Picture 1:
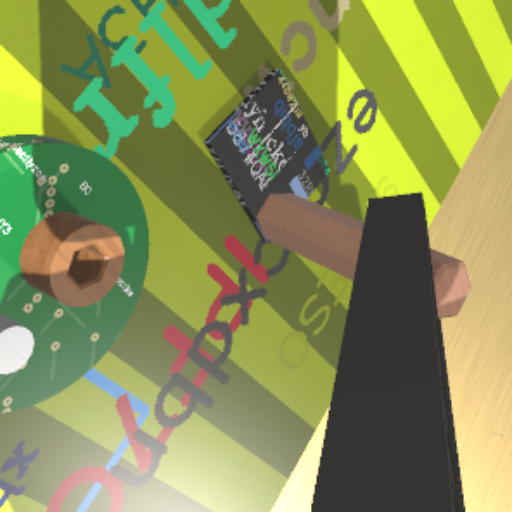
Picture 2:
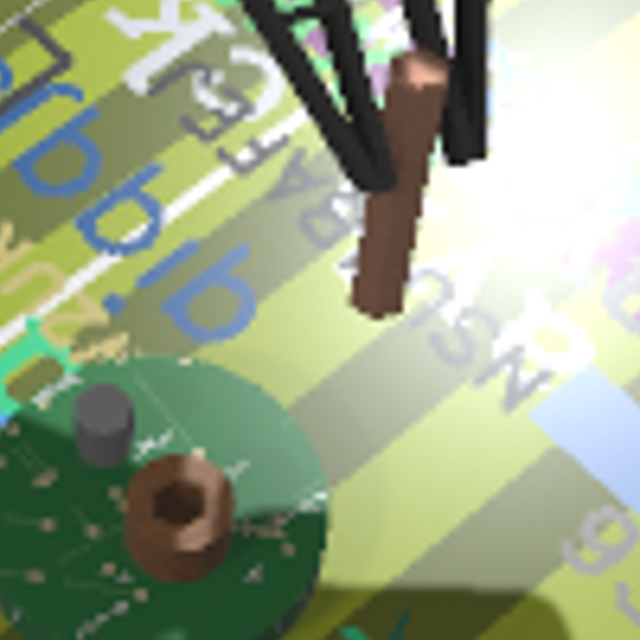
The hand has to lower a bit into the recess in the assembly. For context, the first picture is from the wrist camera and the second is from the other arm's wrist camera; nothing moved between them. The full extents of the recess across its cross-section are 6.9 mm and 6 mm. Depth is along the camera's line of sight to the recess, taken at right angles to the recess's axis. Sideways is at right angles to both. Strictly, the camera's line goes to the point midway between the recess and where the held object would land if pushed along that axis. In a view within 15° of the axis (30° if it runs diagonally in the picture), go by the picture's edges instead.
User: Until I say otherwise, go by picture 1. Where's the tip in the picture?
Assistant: [276, 214]
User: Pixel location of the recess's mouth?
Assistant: [88, 265]
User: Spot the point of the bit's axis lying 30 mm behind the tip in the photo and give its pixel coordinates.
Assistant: [443, 288]
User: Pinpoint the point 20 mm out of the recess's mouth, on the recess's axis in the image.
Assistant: [166, 302]
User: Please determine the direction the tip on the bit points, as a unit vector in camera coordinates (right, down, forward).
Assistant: [-0.64, -0.14, 0.75]
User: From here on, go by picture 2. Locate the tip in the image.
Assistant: [376, 301]
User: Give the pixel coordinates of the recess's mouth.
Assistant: [180, 502]
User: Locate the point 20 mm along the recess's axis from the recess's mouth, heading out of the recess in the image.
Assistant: [184, 419]
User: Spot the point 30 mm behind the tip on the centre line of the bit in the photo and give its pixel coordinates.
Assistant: [417, 76]
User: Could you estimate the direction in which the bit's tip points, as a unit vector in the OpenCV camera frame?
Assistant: [-0.04, 0.59, 0.81]
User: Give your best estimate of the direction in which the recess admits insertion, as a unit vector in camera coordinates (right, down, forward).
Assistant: [0.00, 0.42, 0.91]
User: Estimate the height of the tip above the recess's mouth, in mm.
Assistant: 43.6 mm
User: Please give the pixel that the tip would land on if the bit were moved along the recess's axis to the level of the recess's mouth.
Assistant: [338, 497]
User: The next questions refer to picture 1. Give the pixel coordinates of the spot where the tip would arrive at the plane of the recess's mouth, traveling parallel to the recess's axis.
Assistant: [79, 149]
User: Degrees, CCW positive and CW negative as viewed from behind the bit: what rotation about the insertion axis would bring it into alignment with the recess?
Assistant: 15°
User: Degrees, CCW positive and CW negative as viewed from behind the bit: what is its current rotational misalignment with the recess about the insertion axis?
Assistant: -15°
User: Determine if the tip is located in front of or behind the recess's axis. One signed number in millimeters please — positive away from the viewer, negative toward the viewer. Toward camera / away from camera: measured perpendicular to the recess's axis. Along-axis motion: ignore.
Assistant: -11.3
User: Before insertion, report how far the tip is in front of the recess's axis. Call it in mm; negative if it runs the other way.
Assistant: 11.3
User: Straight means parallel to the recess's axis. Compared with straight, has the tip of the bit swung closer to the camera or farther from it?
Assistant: farther
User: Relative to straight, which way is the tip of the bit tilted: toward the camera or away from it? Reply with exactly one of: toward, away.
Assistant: away
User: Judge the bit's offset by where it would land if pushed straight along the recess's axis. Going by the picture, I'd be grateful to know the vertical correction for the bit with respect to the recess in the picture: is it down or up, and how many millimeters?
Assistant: Down, 16.2 mm
